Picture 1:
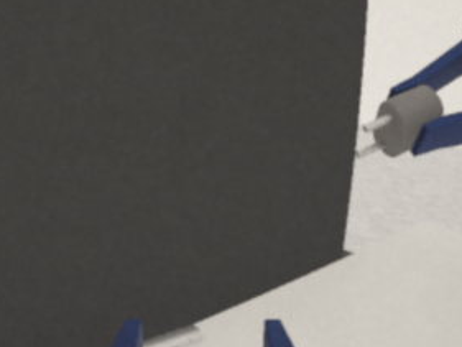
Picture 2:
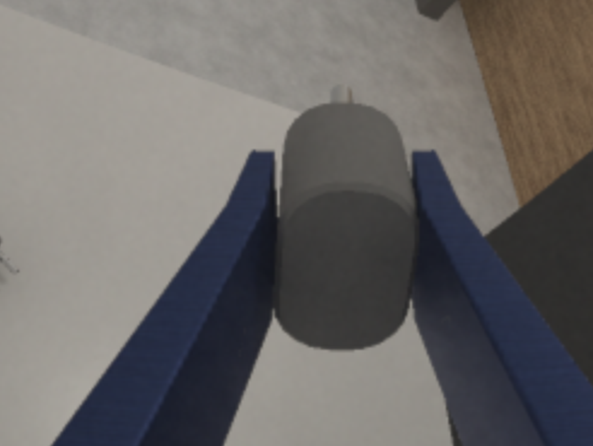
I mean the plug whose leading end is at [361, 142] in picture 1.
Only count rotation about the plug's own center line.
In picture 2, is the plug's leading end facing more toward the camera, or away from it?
Away
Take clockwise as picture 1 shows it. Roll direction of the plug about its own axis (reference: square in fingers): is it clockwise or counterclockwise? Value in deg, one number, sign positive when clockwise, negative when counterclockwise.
-4.9
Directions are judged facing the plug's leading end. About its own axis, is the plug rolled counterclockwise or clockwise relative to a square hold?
Counterclockwise
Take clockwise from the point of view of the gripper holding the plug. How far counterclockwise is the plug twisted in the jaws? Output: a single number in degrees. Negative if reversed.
-4.9
